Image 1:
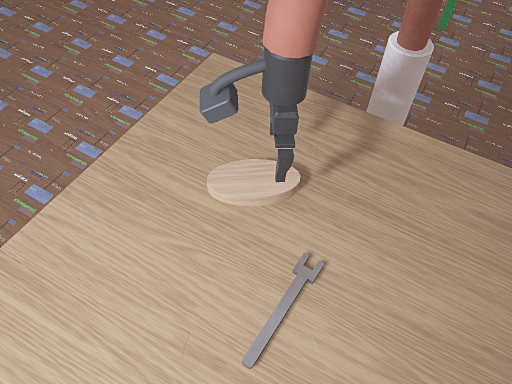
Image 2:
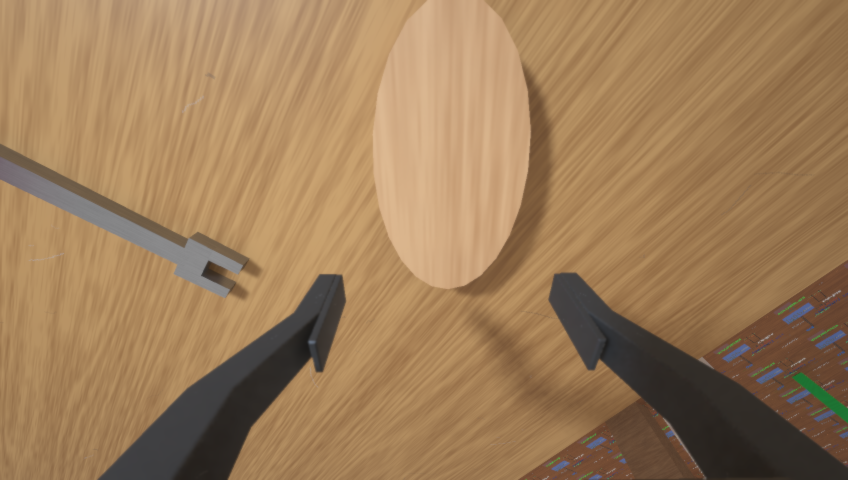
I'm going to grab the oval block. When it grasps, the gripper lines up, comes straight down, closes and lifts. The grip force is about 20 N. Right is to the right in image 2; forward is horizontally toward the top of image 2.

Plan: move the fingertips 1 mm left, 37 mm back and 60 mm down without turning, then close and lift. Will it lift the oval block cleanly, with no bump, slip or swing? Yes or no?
No

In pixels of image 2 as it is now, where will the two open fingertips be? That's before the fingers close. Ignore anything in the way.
(371, 276) and (501, 276)

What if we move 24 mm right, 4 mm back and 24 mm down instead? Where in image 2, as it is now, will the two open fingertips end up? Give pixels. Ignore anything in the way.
(409, 262) and (582, 261)

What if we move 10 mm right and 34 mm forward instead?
(363, 202) and (601, 201)

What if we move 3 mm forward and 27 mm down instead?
(356, 245) and (529, 244)
